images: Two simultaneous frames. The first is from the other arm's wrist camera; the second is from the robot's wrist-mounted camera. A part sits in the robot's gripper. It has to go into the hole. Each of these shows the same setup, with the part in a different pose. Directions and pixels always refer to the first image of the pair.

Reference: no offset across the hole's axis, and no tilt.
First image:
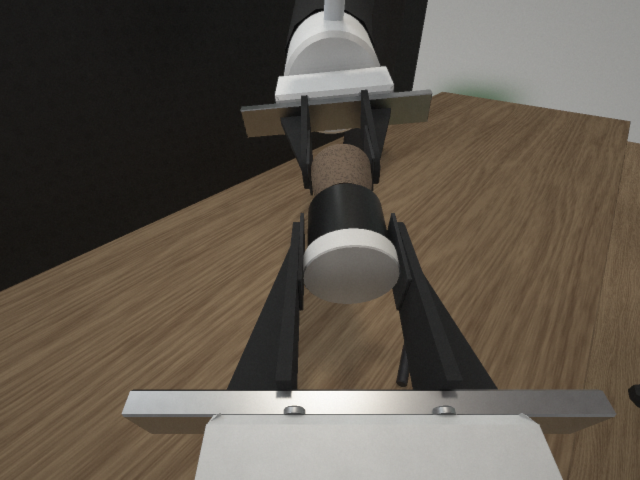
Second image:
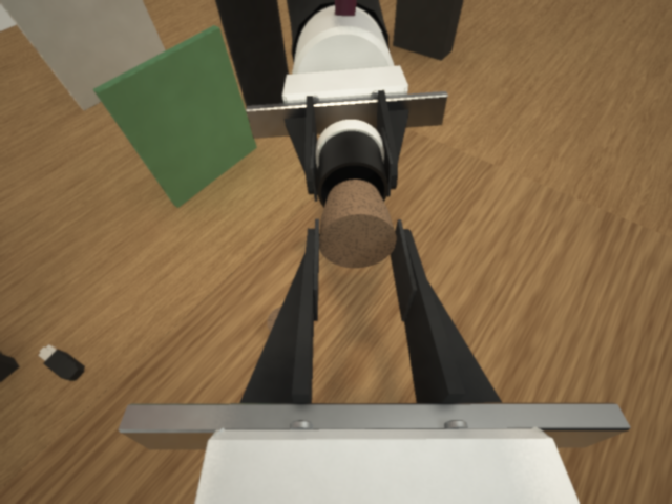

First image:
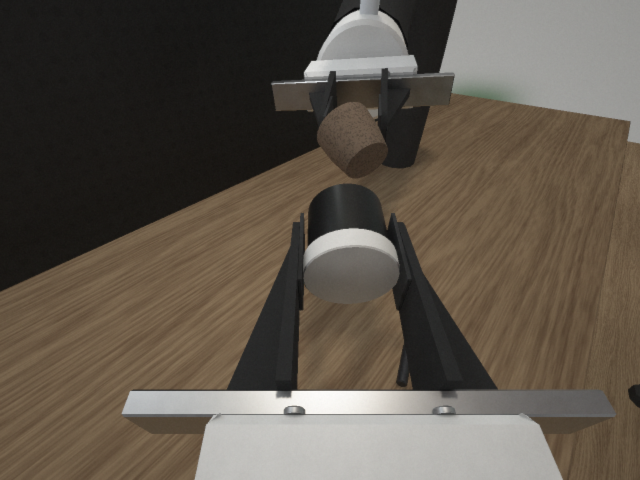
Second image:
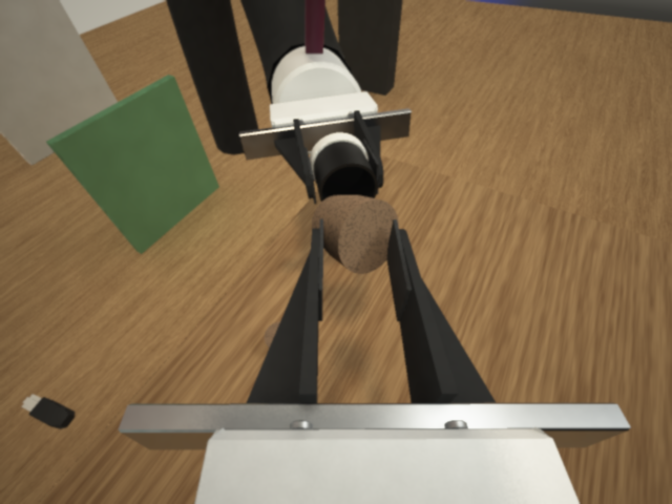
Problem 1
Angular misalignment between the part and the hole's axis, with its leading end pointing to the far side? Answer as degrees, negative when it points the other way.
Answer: 21
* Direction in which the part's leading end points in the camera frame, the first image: [0.44, 0.80, -0.41]

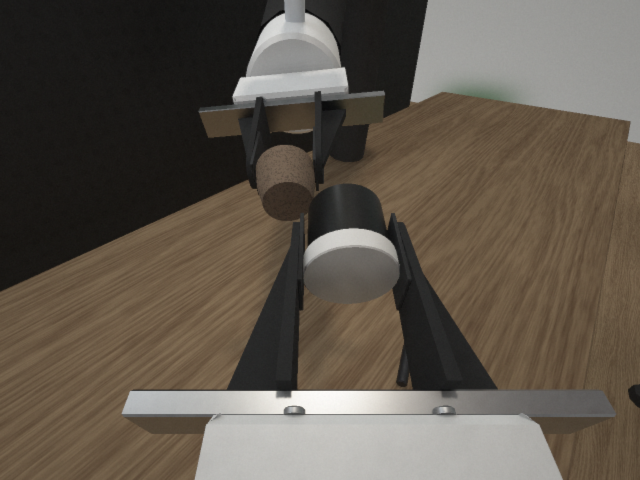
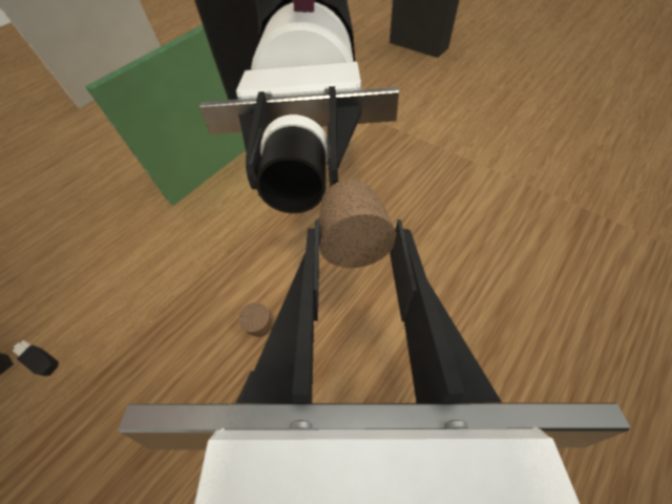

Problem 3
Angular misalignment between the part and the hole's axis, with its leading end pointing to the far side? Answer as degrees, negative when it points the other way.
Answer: -1
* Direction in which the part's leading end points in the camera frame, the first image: [0.11, 0.72, -0.69]

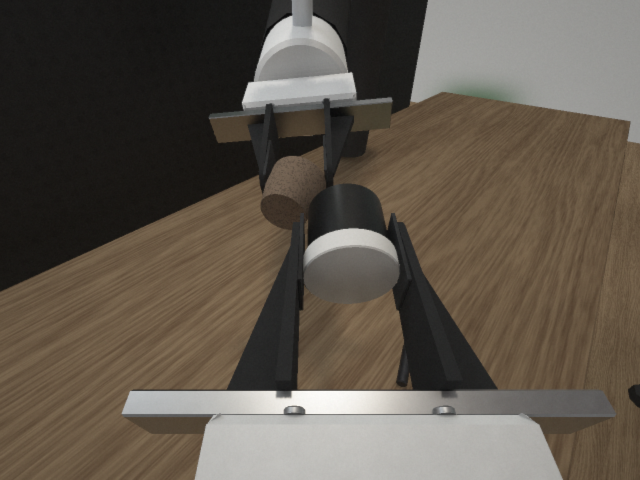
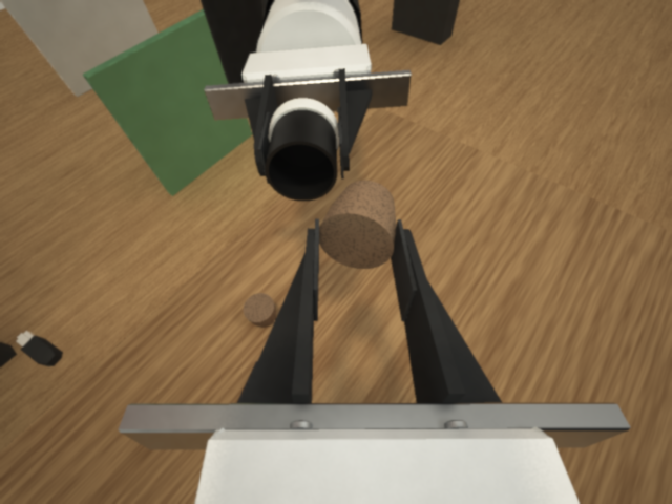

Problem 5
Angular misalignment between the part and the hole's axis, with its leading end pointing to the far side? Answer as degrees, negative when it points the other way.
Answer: 3
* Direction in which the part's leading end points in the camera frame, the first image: [-0.27, 0.73, -0.62]
